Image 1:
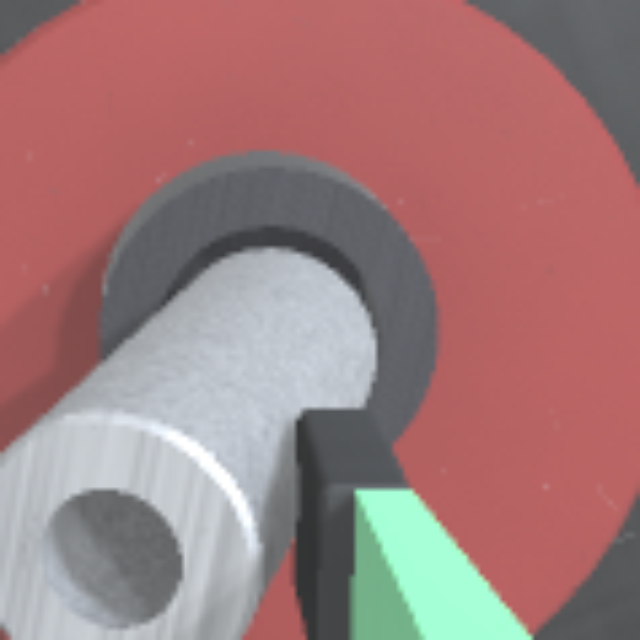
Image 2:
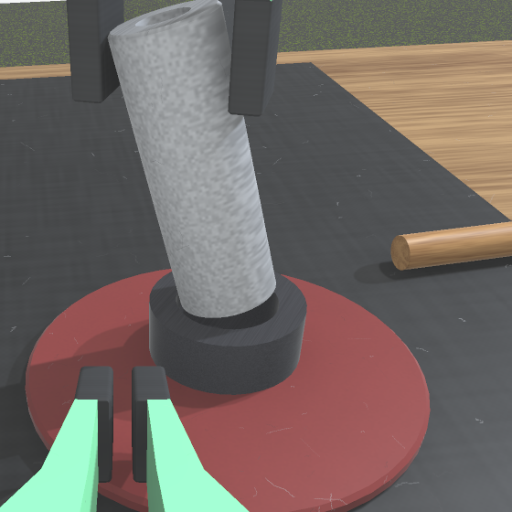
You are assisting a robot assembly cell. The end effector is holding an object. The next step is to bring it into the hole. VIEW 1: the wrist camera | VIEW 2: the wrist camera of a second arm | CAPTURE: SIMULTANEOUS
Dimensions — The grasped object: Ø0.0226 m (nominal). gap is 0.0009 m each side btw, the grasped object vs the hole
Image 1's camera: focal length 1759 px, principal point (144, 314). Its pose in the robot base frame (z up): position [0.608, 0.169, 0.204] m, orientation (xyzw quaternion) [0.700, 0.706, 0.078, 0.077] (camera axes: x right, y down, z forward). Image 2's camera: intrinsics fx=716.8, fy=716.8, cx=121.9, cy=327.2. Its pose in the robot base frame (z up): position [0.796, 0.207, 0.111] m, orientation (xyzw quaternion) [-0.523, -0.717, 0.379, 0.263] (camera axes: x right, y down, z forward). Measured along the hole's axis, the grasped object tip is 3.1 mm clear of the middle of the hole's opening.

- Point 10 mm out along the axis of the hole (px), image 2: (230, 263)
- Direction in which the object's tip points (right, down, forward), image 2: [0.27, 0.82, 0.50]
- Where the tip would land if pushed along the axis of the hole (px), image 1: (269, 344)
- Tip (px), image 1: (271, 351)
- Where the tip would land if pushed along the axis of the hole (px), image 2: (226, 302)
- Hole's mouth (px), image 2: (227, 299)

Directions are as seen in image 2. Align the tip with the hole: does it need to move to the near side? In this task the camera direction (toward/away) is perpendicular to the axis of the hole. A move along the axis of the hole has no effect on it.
No

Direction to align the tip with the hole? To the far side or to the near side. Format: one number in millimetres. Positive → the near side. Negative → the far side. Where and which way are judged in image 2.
-1
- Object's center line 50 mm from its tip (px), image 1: (152, 506)
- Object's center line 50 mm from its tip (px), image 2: (177, 78)
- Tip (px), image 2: (227, 291)
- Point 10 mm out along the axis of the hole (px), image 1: (275, 358)

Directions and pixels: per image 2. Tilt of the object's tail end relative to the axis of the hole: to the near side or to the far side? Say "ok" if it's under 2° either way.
ok

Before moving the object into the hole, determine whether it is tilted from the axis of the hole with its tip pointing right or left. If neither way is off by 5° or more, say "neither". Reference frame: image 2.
Right
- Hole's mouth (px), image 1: (269, 336)
